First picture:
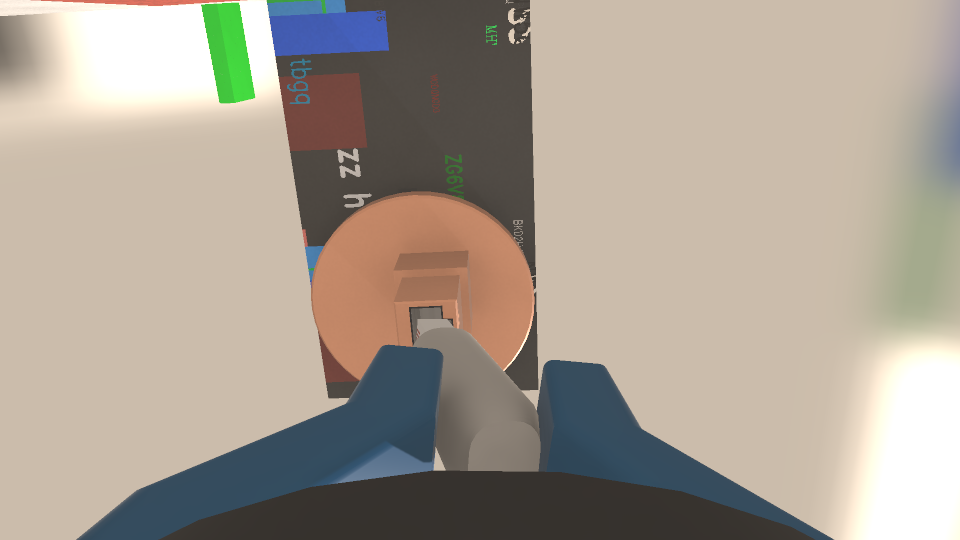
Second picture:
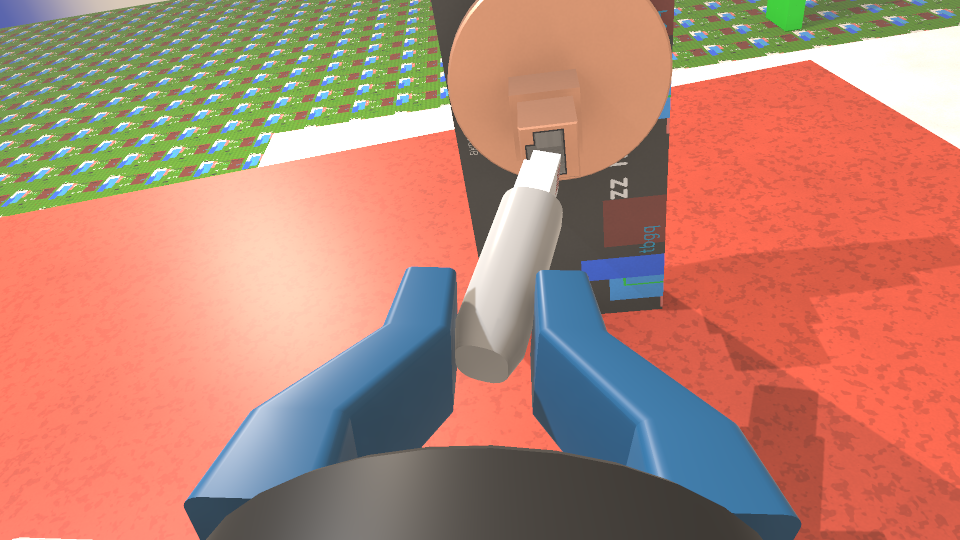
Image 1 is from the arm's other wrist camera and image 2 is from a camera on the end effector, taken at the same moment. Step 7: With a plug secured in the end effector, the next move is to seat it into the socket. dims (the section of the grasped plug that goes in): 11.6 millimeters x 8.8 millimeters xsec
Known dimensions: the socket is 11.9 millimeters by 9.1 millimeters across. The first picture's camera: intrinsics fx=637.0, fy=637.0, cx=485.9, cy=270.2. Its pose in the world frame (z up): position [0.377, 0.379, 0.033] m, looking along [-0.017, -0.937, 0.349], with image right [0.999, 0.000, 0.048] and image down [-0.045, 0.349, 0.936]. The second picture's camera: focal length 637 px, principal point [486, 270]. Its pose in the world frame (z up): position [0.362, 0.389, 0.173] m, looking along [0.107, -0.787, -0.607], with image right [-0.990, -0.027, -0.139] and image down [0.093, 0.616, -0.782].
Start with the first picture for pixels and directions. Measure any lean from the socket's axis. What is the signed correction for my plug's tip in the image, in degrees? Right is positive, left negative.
13°
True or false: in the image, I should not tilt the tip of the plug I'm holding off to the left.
True
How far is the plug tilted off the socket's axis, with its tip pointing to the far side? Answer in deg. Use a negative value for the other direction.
13
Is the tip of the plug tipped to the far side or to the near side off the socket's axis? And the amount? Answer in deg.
13° to the far side
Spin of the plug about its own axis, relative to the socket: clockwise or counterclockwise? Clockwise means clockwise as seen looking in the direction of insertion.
Clockwise
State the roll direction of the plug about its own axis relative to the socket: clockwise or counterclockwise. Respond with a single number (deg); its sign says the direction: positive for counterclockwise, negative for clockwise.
-9
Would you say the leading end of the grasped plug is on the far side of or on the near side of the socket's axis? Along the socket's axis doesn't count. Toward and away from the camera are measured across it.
Near side
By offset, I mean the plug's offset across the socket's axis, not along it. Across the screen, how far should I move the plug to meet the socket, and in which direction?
1.2 mm to the left
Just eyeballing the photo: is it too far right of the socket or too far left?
It's too far right.
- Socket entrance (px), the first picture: [427, 331]
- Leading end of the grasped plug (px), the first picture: [430, 344]
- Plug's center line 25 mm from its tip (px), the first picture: [454, 382]
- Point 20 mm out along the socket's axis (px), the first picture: [419, 374]
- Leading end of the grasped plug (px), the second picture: [546, 170]
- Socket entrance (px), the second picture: [550, 153]
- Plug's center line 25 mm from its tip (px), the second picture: [521, 243]
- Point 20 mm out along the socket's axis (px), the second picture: [554, 195]
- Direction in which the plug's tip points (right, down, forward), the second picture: [0.27, -0.73, 0.62]
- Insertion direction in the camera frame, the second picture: [0.03, -0.62, 0.79]
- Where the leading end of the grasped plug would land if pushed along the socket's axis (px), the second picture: [544, 155]
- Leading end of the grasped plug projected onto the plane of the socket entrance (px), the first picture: [433, 329]
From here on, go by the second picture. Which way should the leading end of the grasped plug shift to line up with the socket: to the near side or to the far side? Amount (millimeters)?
0.4 mm to the near side
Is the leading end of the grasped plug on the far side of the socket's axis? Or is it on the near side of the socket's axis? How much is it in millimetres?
0.4 mm to the far side
